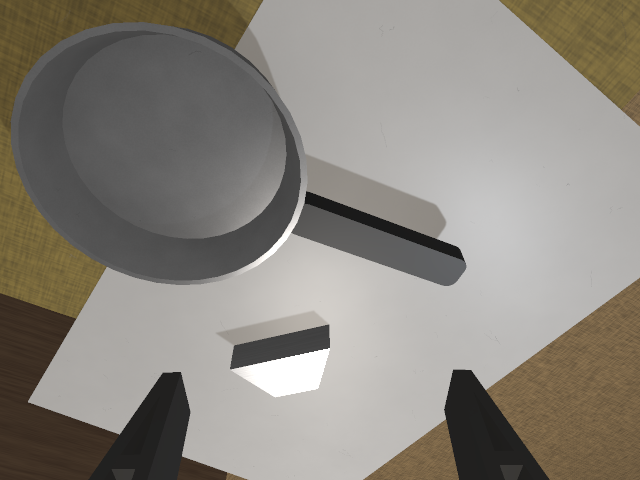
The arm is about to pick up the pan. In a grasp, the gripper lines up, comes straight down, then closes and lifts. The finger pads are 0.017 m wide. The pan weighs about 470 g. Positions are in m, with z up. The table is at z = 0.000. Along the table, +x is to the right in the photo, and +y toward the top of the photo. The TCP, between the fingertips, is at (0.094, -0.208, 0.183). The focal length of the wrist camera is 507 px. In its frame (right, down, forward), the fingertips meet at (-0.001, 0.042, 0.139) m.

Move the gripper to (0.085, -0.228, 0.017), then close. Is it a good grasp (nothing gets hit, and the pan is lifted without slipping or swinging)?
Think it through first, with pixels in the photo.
Open fingertips: (235, 173) and (362, 172)
Their height above the table: 0.017 m
Way in: clear.
The fingers overlap it by 0.018 m from their tips.
Width at the pads: 0.011 m
Once gripped, the pads press on it about 10° from head-on.
Weight: about 470 g
Center of mass: (188, 160), 0.063 m horizontally from the middle of where it's gripped
That's more twist than the pads can resist.
Answer: No

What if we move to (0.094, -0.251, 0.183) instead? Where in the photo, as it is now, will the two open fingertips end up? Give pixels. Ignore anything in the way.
(206, 479) and (428, 477)
